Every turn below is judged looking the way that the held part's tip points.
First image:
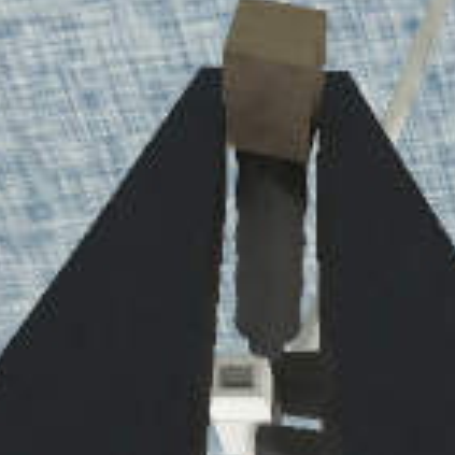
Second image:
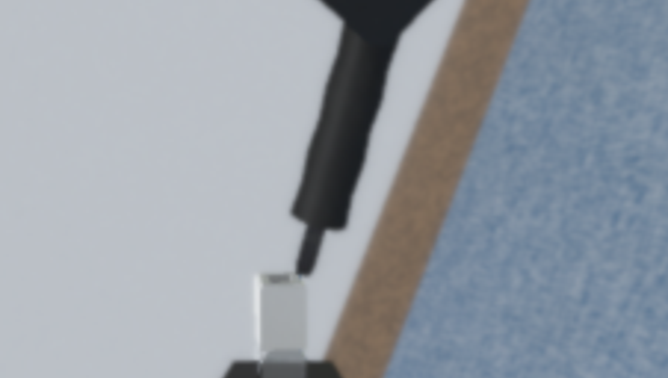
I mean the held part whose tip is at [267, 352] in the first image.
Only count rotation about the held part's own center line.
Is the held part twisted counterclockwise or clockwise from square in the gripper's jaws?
Clockwise

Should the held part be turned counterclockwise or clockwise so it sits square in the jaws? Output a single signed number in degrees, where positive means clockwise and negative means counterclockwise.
-11
